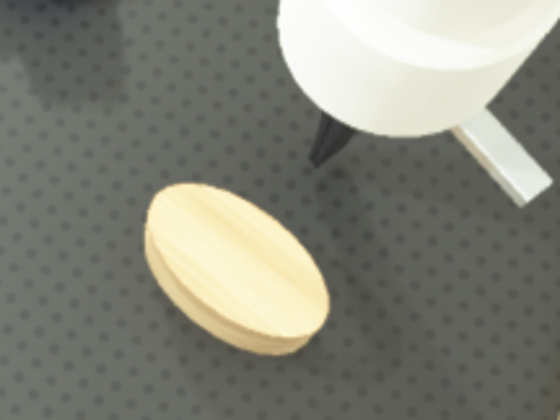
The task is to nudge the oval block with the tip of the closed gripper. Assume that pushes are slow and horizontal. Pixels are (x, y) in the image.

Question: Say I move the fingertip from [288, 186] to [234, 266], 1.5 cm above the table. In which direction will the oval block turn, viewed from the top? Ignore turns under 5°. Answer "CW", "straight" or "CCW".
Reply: straight
